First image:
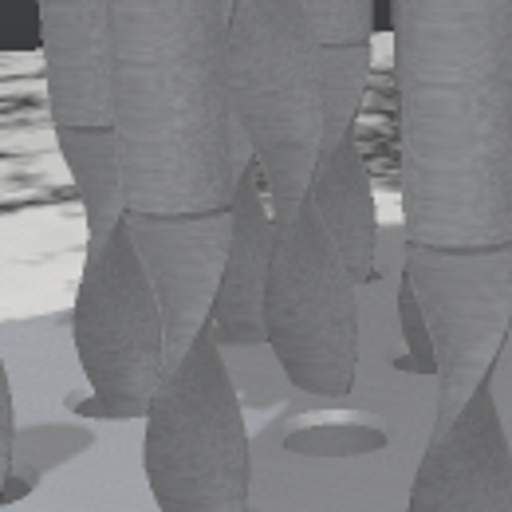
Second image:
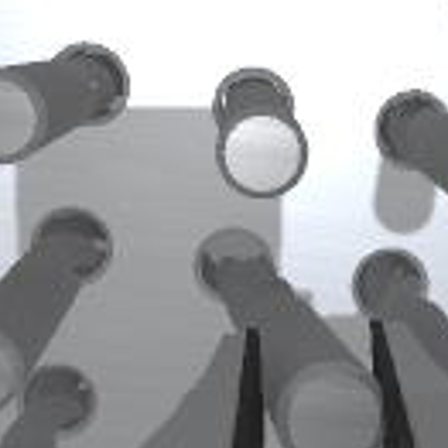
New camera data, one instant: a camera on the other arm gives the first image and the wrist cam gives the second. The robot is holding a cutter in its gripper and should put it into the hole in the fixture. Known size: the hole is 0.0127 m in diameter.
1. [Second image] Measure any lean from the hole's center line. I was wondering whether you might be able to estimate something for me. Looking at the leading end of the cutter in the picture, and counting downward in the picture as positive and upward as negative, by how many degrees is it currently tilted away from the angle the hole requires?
+4°
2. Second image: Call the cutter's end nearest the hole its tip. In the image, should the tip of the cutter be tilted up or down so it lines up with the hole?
up
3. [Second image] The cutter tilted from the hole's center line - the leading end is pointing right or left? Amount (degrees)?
Left, 4°
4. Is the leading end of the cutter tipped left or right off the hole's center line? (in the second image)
Left
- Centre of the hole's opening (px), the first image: (334, 432)
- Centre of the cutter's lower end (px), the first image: (319, 383)
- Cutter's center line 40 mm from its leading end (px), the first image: (271, 44)
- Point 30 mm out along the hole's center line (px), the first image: (325, 184)
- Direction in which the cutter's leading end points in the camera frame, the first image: [0.11, 0.87, 0.48]
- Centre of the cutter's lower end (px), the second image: (244, 276)
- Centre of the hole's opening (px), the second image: (234, 267)
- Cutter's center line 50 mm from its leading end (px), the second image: (269, 316)
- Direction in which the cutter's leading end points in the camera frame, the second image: [-0.18, -0.14, 0.97]
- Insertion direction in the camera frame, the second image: [-0.11, -0.22, 0.97]
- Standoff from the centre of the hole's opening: 5.8 mm
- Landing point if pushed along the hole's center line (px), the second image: (244, 270)
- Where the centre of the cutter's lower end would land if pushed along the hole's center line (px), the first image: (321, 428)
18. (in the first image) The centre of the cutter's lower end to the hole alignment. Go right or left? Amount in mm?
Right, 1.6 mm
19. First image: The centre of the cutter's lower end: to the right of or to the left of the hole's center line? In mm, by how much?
Left, 1.6 mm
